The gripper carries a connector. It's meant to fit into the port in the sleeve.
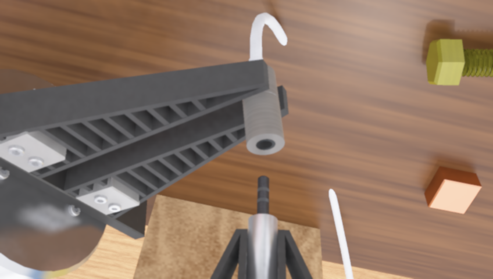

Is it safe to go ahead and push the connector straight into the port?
No. Swing the connector's rear end 6 deg right, pivoting on its leading end. Shift the connector 2 mm right and 11 mm to the near side. Then guide it straight in.
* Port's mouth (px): [265, 144]
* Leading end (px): [263, 177]
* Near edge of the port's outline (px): [265, 140]
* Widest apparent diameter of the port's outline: 14 px
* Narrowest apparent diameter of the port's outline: 7 px
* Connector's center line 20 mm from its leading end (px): [262, 240]
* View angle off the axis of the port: 57 deg
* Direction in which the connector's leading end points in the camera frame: [0.03, -0.83, 0.56]
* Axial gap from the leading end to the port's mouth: 4 mm
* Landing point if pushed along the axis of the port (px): [262, 165]
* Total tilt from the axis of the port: 6 deg
